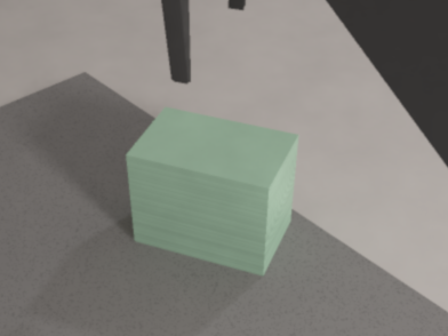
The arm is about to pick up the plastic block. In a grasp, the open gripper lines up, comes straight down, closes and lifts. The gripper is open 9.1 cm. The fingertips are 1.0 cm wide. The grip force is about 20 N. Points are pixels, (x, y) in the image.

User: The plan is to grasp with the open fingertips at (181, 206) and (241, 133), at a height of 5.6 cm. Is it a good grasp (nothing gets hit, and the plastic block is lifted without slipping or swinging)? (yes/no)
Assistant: yes
